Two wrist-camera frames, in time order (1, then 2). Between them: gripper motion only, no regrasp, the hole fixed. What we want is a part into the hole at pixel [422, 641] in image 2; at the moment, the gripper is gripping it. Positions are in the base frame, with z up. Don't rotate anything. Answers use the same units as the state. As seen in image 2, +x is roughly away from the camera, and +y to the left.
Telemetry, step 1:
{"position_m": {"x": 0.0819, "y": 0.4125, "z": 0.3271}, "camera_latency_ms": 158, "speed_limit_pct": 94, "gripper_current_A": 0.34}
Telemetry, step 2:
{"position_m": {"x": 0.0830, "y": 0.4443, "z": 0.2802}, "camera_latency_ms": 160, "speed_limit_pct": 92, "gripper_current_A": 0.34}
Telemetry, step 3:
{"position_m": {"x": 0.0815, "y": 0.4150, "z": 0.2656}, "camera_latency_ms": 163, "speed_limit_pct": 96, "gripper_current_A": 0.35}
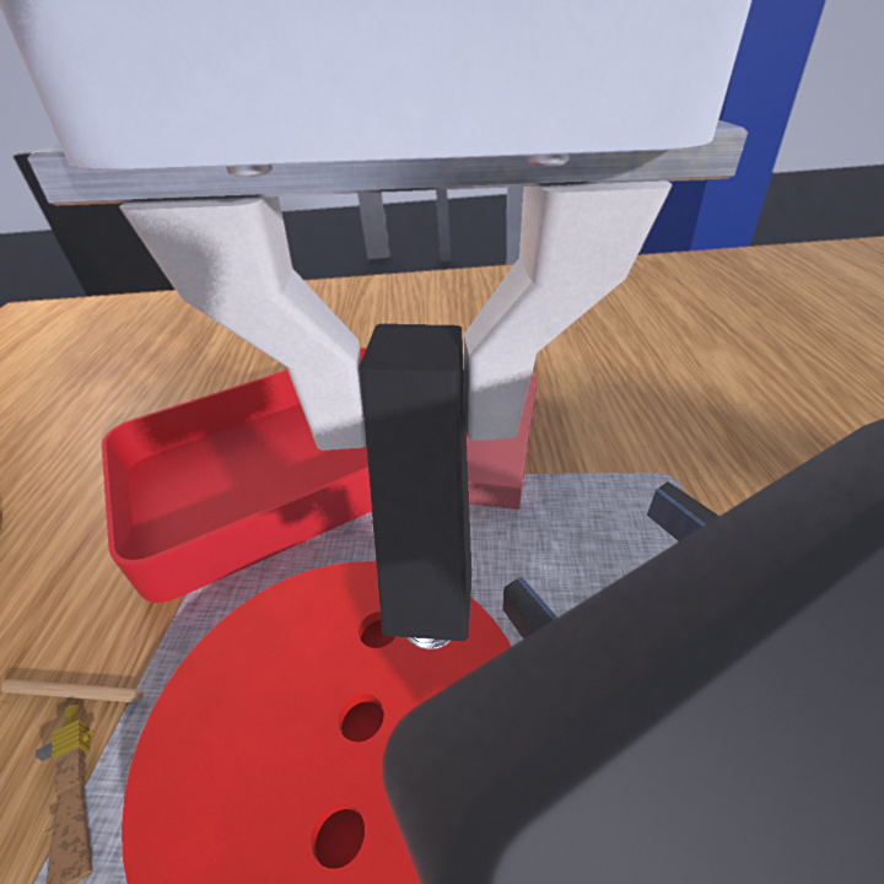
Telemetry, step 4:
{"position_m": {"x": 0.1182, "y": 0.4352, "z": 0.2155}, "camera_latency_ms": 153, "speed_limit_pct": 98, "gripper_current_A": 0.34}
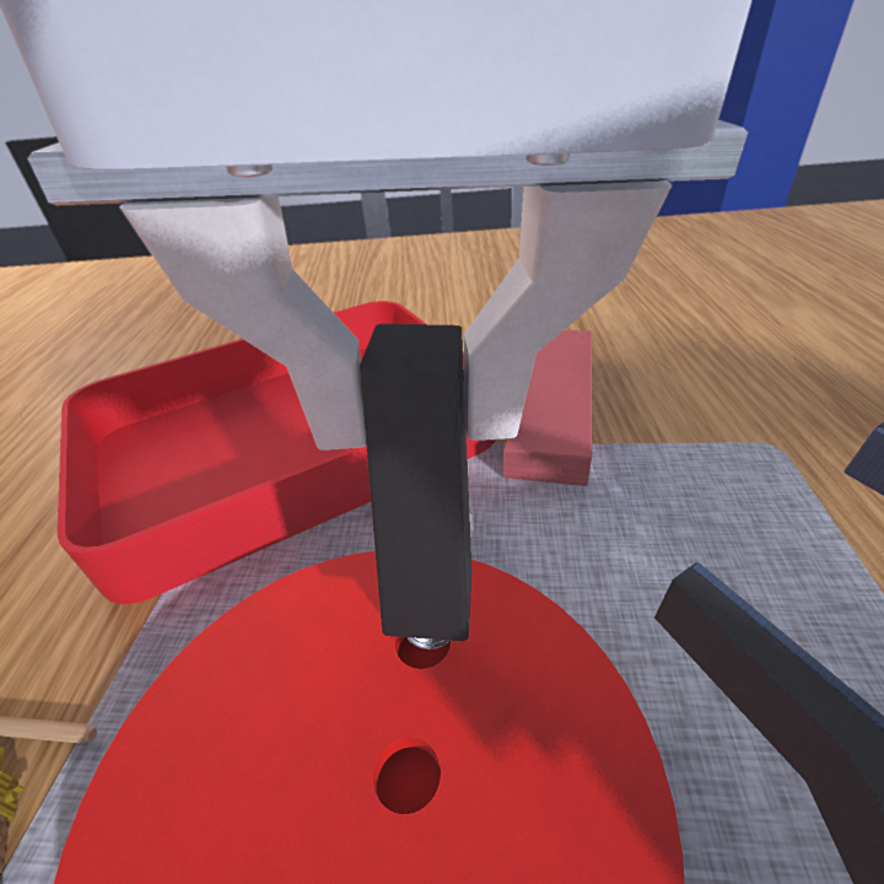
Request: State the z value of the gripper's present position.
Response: 0.2155 m
